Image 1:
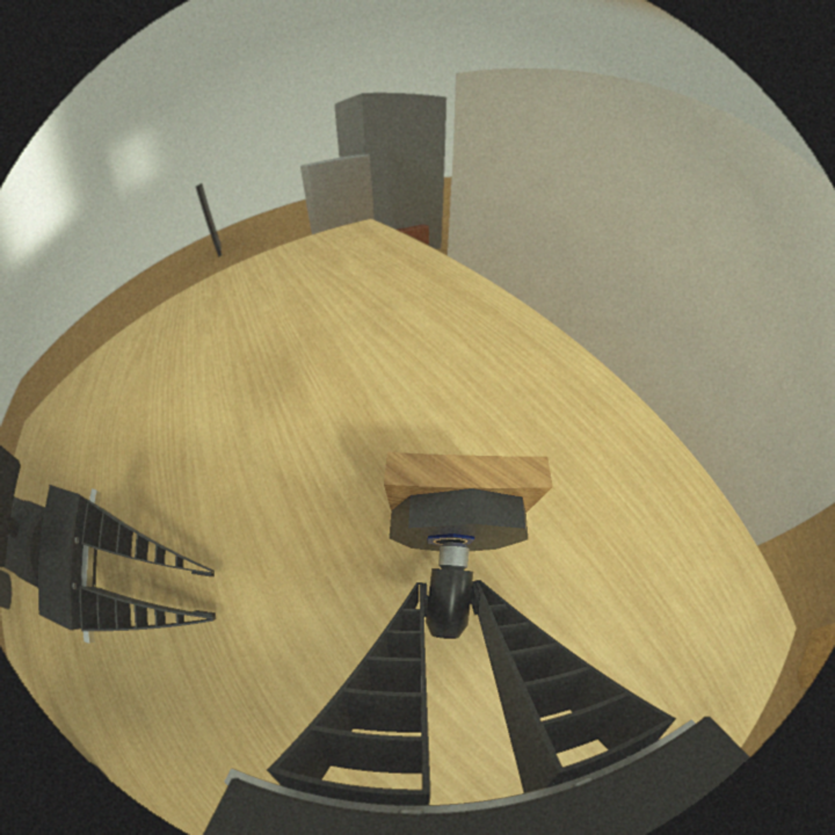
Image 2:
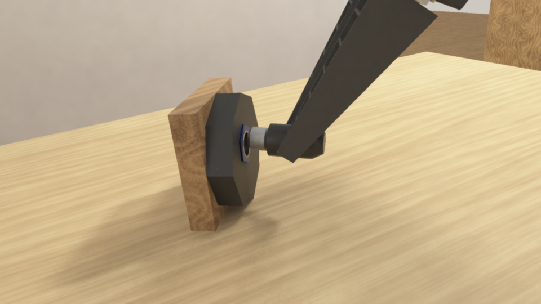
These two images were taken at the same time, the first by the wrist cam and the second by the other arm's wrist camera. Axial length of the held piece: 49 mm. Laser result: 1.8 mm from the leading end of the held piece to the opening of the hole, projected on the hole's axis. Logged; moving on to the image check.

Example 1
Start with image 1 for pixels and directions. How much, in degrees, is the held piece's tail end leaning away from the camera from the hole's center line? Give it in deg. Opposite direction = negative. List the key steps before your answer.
If it were straight, the held piece would be seen about 79° from end-on
It's seen about 82° from end-on
Its tail end leans 82 - 79 = 3° away from the camera, so its tip points towards the camera
=> 3

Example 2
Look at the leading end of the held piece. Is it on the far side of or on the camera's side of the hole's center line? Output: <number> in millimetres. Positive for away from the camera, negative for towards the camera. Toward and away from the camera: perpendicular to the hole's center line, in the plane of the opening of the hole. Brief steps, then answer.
Image 1: tip at (454, 543), hole at (450, 541)
Image 2: tip at (249, 138), hole at (246, 144)
Let g be the gap along the axis, d the offset away from image 1's camera, and s the offset to the right in image 1
s ≈ 2.4 mm
In image 1 it looks 1.2 mm out along the axis: 0.98 g + 0.2 d = 1.2
In image 2 it looks -3.9 mm across the axis (down is positive): 0.87 d - 0.5 s = -3.9
Solving: g = 1.9 mm, d = -3.1 mm
=> -3.1

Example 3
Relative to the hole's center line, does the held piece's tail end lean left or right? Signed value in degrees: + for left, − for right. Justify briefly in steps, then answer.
Tip at (454, 543)
30 mm back along its center line: (449, 600)
If it were straight, that would be at (454, 601)
The difference has a component of 4.7 px left
At about 2.04 px/mm, that's 4.7 / 2.04 = 2.3 mm
Its tail end leans asin(2.3 / 30) = 4° that way, so its tip points right
=> 4

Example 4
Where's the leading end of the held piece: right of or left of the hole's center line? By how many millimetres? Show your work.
Tip at (454, 543), hole at (450, 541)
Gap along the axis ≈ 1.8 mm
Pushed straight in, it lands at (455, 540)
Its miss has a component of 4.7 px right
Scale that way ≈ 1.92 px/mm
Offset = 4.7 / 1.92 = 2.4 mm
=> 2.4 mm right

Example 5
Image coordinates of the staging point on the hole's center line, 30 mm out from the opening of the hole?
(449, 597)

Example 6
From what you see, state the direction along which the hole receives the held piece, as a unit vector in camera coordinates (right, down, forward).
[0.05, -0.82, 0.58]

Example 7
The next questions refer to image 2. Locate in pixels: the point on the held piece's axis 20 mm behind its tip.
(279, 140)

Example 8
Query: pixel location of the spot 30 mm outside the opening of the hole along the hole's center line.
(292, 143)

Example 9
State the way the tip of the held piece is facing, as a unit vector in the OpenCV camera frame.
[-0.97, -0.07, 0.23]

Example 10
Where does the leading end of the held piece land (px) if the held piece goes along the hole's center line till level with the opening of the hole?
(246, 138)
